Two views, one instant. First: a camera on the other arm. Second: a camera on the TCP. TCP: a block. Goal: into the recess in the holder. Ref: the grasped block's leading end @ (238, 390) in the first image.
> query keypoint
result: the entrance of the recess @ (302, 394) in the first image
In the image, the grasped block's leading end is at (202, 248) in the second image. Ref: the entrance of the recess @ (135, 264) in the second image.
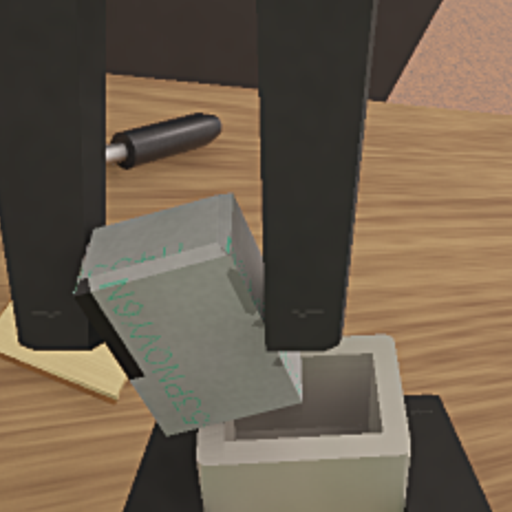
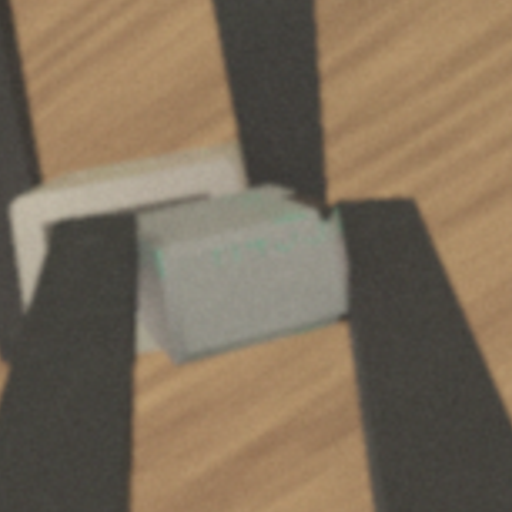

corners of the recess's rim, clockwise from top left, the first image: (227, 359), (372, 353), (383, 433), (223, 441)
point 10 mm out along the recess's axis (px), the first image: (301, 331)
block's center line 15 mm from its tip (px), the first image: (184, 293)
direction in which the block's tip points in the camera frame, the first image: [0.27, 0.78, 0.56]
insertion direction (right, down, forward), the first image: [-0.02, 0.81, 0.59]
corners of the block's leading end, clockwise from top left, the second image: (129, 226), (260, 195), (273, 269), (141, 302)
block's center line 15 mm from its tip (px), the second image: (238, 271)
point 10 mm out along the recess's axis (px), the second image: (118, 284)
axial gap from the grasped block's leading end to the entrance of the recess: 2.0 mm
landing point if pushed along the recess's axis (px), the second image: (204, 244)
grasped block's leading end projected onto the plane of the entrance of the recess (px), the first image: (239, 402)
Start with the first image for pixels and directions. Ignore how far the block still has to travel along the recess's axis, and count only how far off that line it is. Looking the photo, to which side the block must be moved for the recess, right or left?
Right
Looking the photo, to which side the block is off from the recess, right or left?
Left
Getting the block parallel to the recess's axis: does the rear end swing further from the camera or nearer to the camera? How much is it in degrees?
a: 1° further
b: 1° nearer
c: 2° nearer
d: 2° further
c
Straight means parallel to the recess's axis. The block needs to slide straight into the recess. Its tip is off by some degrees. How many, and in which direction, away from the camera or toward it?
2 degrees, toward the camera.
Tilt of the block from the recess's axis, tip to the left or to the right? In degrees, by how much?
right, 17°
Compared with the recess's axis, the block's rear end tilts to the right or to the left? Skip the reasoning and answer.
left
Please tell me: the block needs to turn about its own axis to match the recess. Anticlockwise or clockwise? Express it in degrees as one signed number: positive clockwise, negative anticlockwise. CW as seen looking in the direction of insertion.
0
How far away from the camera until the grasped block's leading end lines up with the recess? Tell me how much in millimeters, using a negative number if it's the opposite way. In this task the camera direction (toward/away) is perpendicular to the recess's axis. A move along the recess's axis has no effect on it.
0.3
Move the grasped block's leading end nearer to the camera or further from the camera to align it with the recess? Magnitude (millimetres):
further, 0.3 mm
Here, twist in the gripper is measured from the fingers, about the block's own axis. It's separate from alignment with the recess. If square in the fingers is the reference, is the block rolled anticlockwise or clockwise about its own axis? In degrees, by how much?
anticlockwise, 8°
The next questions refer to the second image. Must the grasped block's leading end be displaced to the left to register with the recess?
yes
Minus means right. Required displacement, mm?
6.5 mm
